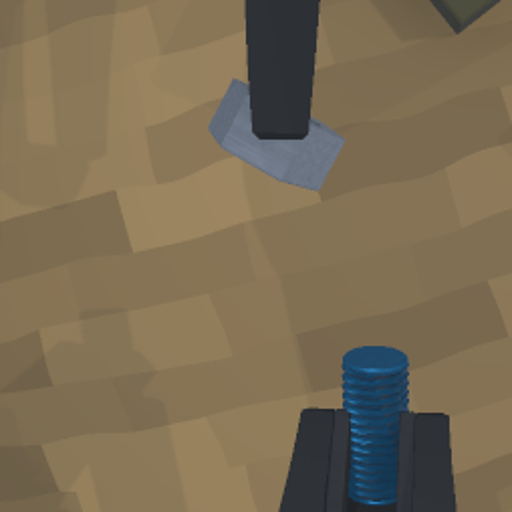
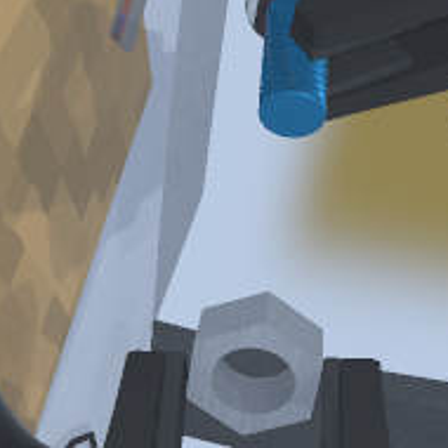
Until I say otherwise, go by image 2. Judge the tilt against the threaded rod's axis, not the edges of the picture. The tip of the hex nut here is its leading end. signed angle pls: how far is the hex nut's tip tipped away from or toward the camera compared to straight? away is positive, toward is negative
+27.2°
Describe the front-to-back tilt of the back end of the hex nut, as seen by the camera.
Leaning toward the camera
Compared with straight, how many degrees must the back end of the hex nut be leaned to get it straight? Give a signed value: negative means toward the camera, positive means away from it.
+27.2°
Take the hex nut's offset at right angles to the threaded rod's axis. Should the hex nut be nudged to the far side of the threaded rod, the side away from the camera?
No
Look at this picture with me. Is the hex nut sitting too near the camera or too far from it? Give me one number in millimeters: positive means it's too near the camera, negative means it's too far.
-16.3 mm
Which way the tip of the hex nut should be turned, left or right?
It should be turned to the left.
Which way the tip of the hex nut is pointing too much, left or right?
It points too much to the right.
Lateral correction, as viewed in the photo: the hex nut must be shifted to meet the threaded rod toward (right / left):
Right
